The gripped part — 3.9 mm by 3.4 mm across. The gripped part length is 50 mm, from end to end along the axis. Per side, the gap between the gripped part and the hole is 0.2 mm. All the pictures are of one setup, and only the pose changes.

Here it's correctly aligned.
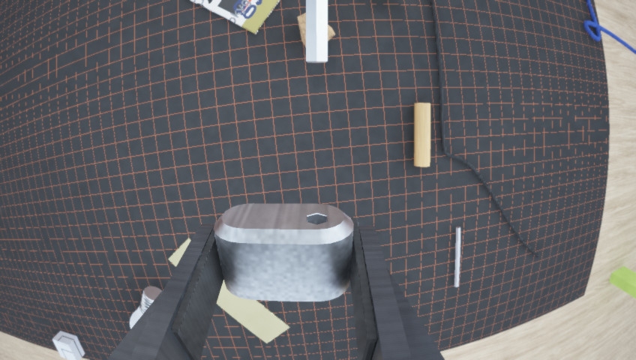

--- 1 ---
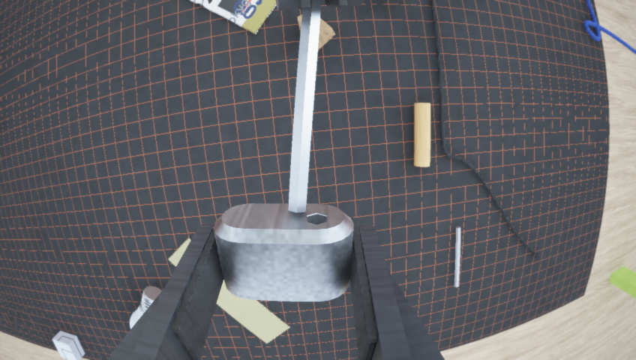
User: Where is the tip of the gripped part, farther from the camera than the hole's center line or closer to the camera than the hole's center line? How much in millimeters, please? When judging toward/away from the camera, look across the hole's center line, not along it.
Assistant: farther, 3 mm

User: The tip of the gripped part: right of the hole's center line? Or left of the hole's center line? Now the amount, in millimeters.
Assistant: left, 4 mm

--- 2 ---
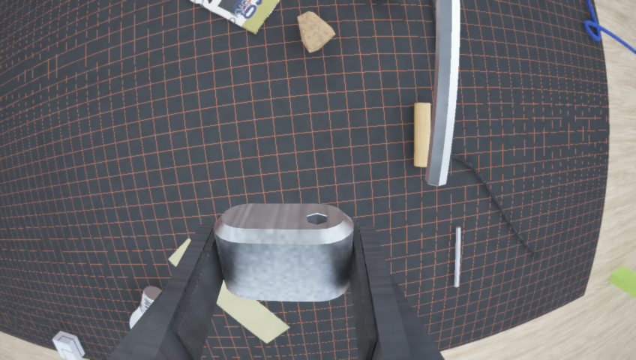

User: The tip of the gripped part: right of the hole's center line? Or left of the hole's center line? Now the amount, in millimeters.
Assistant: right, 21 mm

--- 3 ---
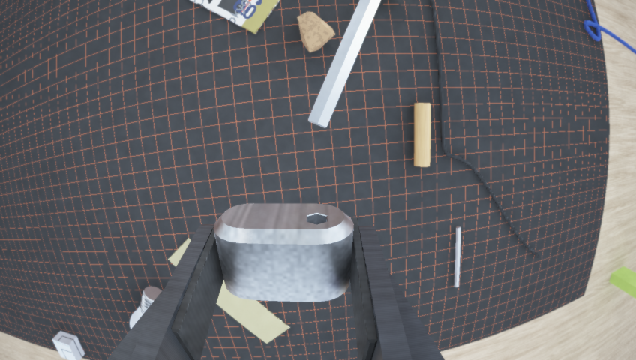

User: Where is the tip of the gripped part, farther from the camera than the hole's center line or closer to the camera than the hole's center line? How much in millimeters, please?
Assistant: farther, 1 mm

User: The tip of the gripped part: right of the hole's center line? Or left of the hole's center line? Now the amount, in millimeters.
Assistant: 0 mm

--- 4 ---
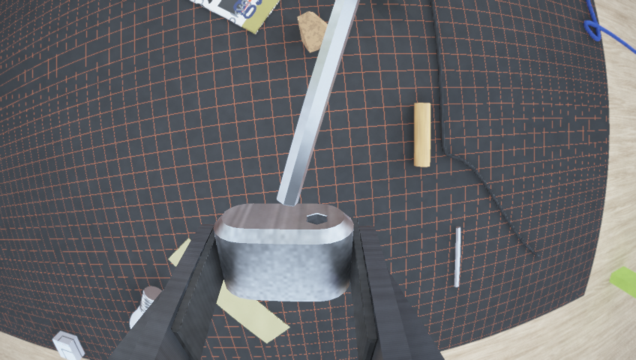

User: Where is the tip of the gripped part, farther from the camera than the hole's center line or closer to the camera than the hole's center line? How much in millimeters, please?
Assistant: closer, 2 mm

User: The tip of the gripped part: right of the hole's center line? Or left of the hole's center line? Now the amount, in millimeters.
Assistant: left, 5 mm
